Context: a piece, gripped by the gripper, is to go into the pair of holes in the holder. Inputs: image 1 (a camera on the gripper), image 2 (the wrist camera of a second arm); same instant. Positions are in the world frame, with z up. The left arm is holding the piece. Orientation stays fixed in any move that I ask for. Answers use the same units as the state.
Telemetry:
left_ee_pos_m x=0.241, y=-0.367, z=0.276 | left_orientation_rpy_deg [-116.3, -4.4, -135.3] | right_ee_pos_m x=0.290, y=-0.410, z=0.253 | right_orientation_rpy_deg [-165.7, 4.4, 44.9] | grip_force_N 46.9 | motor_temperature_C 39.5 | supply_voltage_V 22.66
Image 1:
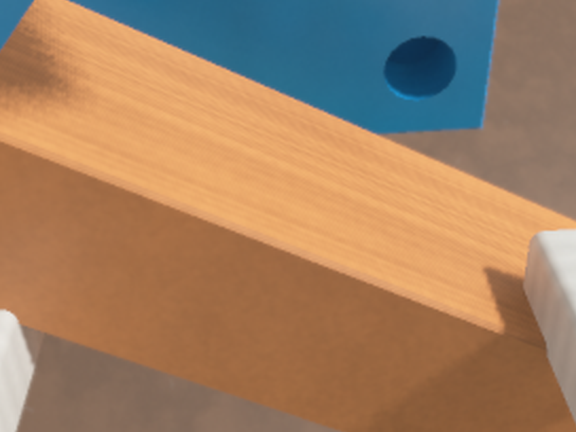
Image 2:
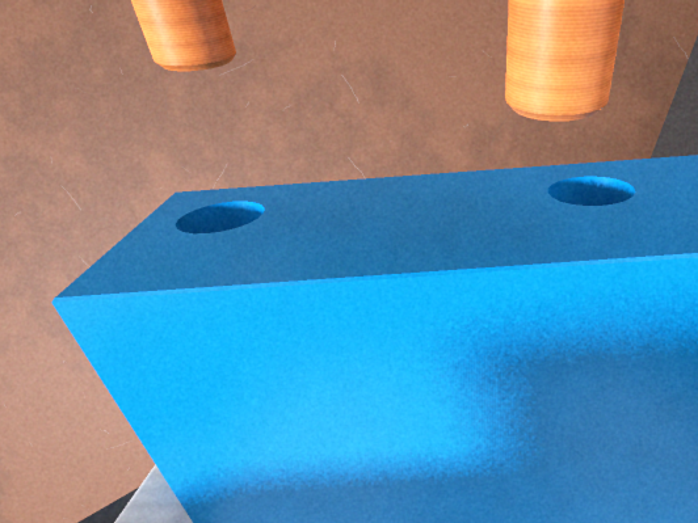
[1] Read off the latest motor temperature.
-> 39.5 C
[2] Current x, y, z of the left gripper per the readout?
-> x=0.241, y=-0.367, z=0.276
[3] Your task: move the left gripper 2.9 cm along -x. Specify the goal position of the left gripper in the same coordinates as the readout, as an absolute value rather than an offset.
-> x=0.212, y=-0.367, z=0.276
